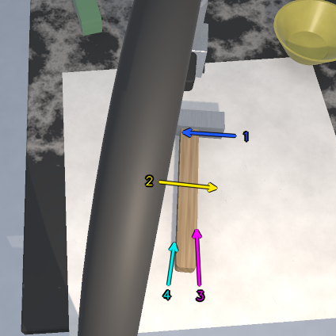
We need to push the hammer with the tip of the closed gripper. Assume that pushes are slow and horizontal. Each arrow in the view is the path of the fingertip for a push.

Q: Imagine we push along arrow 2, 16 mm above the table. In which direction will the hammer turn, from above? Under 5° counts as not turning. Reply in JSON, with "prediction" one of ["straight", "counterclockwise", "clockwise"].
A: {"prediction": "counterclockwise"}
